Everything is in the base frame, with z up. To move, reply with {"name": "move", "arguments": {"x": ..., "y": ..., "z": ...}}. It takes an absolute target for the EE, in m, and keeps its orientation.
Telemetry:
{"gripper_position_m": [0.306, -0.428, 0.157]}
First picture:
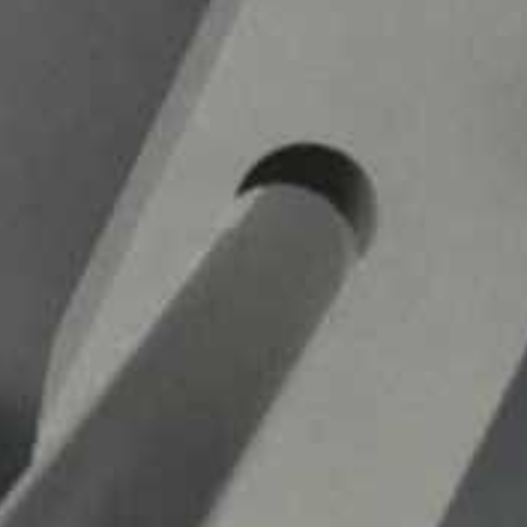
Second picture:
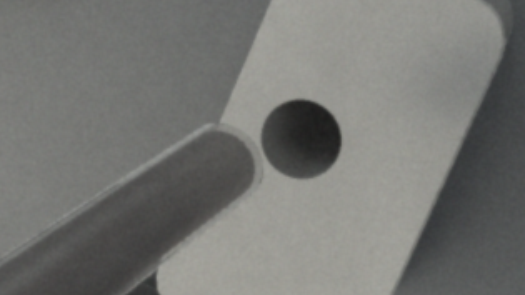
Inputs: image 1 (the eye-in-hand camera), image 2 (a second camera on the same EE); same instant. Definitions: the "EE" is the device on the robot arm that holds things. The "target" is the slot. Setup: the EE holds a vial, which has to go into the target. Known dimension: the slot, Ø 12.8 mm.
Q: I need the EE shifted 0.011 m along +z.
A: {"name": "move", "arguments": {"x": 0.306, "y": -0.428, "z": 0.168}}
